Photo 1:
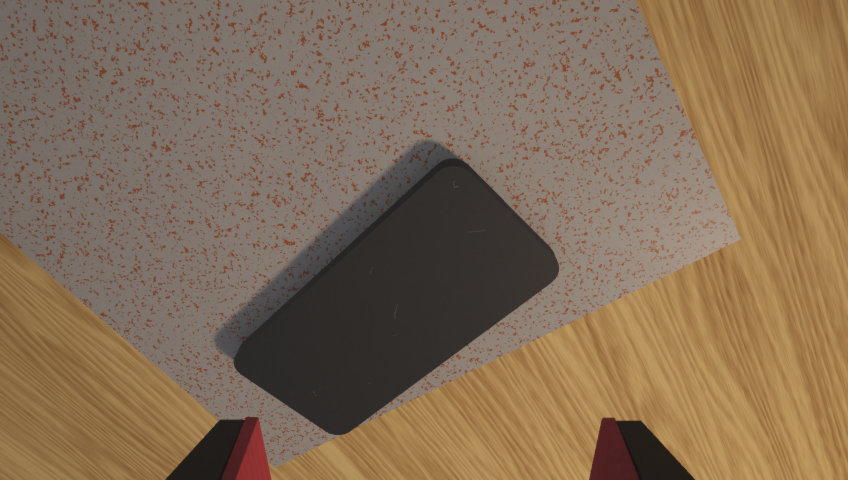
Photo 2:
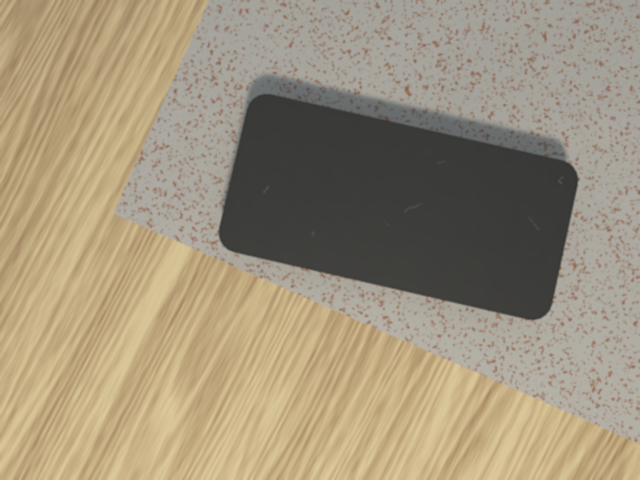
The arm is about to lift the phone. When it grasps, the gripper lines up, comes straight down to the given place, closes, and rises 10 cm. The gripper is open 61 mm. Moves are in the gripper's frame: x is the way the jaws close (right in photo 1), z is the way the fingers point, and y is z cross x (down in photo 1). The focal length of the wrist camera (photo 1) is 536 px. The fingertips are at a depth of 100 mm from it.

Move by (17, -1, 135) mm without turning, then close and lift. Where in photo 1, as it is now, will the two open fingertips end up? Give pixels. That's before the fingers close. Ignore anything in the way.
(396, 176) and (546, 175)

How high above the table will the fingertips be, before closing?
5 mm

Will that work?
No.

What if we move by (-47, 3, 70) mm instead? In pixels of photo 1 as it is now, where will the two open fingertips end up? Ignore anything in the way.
(176, 268) and (375, 268)
